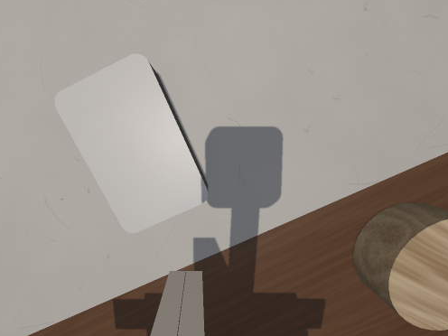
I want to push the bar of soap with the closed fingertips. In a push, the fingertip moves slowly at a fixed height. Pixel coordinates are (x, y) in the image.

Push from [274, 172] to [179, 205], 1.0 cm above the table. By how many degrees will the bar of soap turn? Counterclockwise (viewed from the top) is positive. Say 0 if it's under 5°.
-21
